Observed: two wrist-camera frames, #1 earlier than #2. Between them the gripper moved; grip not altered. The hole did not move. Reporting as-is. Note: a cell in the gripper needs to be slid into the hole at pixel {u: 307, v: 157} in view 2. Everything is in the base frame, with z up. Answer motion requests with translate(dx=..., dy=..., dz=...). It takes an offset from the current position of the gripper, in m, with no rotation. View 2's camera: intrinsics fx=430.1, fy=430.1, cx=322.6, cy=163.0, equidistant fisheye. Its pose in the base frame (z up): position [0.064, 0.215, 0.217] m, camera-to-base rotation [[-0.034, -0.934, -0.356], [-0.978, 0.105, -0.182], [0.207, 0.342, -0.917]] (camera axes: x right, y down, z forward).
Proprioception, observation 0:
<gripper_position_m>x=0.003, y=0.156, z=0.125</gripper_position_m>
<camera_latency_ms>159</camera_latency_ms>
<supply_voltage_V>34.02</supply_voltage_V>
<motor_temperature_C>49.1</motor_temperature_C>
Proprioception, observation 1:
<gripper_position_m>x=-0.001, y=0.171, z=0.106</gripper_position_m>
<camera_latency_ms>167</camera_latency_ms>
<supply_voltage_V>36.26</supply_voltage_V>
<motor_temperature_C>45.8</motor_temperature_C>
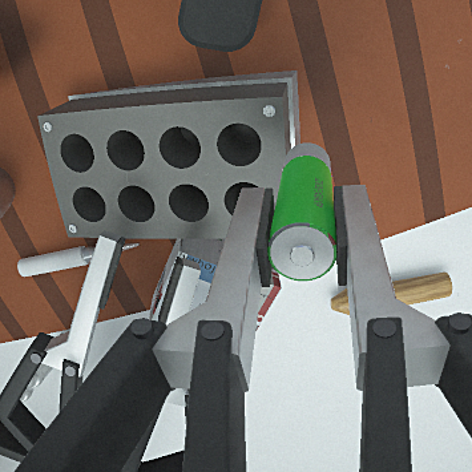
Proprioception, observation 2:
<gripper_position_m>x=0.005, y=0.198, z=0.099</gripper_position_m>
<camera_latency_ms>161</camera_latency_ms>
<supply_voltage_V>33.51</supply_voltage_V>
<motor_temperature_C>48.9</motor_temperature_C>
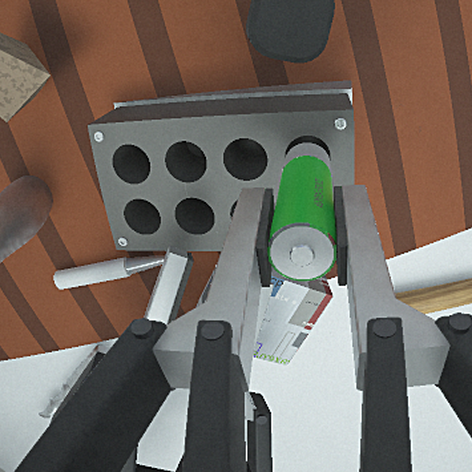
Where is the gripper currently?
x=0.005, y=0.198, z=0.099

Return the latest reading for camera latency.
161 ms

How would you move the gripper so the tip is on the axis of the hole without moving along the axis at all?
translate(dx=0.000, dy=0.000, dz=0.000)

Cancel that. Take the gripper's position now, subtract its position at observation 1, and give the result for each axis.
x=0.006, y=0.027, z=-0.007
